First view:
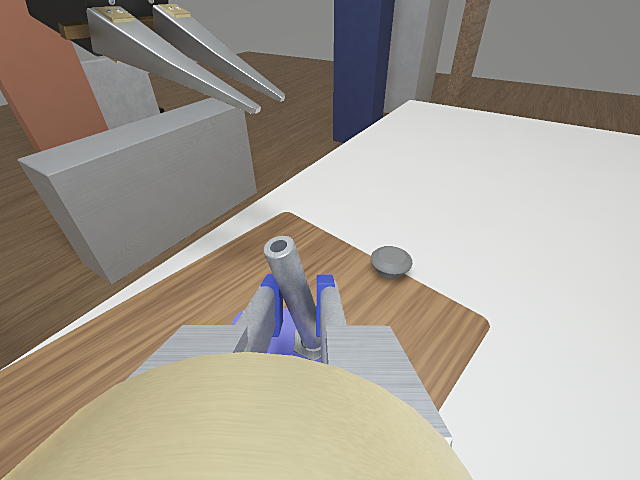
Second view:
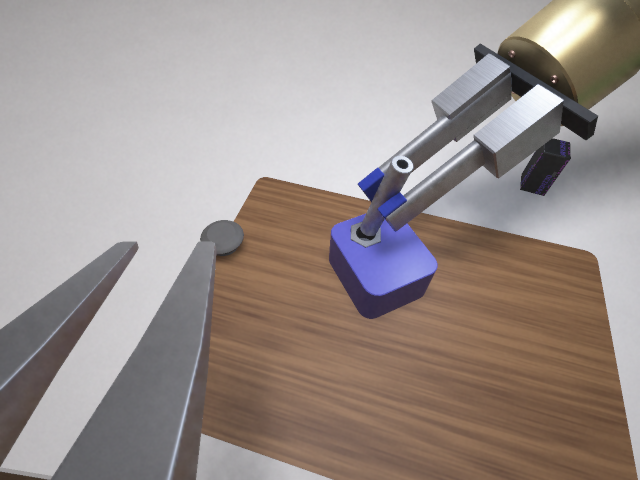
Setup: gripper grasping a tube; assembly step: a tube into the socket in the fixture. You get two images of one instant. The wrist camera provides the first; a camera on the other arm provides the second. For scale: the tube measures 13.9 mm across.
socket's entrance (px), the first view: [313, 339]
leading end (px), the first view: [313, 338]
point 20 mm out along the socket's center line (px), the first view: [312, 318]
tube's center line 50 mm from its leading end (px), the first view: [292, 283]
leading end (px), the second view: [369, 228]
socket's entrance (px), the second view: [365, 233]
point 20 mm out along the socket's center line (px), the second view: [369, 216]
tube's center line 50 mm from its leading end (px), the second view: [389, 189]
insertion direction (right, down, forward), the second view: [-0.03, 0.60, 0.80]
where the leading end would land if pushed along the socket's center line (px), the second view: [368, 232]
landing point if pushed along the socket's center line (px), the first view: [313, 342]
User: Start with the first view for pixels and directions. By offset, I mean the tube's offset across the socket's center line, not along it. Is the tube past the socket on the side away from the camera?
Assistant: No
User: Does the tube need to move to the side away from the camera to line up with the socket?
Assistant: Yes
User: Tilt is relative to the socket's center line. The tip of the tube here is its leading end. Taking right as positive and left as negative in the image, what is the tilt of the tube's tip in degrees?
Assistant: 10°
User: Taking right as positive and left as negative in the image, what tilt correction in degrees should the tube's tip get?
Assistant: -10°
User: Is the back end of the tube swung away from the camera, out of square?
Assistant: No
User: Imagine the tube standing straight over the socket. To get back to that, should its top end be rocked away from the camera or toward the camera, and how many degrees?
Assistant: Away from the camera, 3 degrees.
